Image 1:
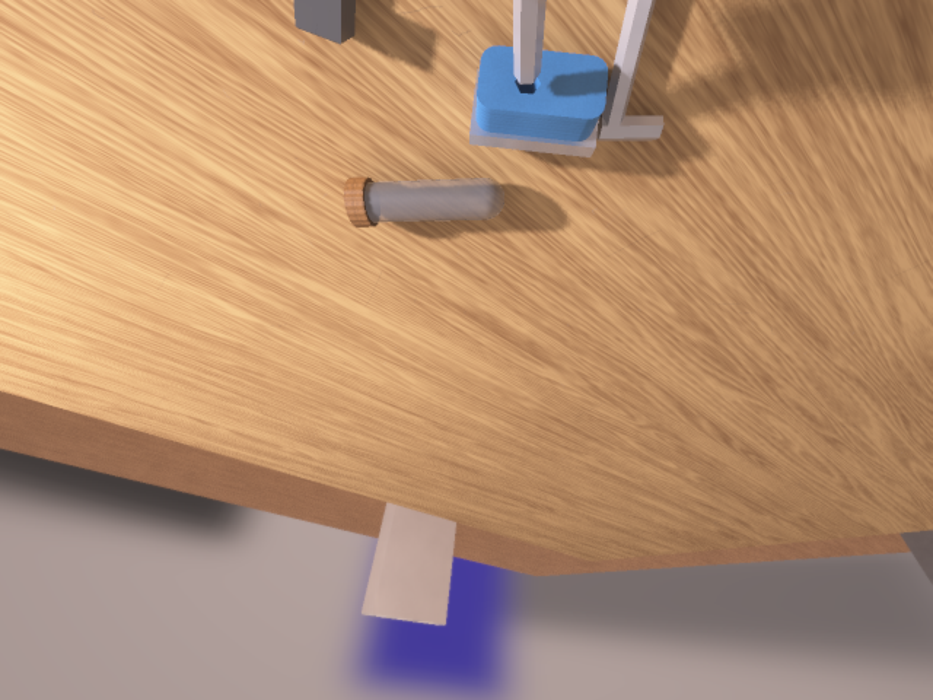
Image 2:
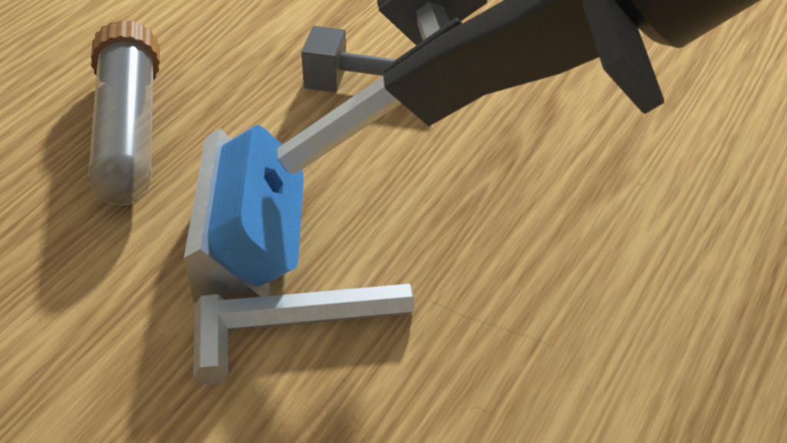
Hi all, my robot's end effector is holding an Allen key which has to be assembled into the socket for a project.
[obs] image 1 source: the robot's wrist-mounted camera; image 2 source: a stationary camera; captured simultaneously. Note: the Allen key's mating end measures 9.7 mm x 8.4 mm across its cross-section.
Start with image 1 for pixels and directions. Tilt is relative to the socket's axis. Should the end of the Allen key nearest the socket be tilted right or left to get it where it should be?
left
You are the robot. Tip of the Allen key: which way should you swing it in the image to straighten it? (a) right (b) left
b
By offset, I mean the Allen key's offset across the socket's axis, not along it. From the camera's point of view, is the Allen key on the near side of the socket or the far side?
The near side.
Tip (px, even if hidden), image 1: [527, 74]
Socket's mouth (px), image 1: [527, 82]
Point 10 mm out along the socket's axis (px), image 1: [532, 59]
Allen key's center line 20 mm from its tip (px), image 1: [529, 17]
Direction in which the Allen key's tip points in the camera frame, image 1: [0.14, 0.09, 0.99]
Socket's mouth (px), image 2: [273, 180]
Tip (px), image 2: [284, 162]
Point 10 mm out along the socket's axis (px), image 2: [298, 166]
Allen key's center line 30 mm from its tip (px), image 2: [362, 110]
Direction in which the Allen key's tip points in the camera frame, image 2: [-0.81, 0.51, 0.30]
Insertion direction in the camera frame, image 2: [-0.82, 0.41, 0.40]
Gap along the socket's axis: 0.70 cm
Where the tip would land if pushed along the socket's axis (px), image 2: [267, 172]
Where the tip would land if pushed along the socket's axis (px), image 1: [524, 90]
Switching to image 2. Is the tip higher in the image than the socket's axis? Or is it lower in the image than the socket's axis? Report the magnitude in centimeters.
Higher, 0.33 cm
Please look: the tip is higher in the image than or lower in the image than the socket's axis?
Higher
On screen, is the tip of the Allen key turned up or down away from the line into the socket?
down
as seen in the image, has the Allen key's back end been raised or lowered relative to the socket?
it's been raised.
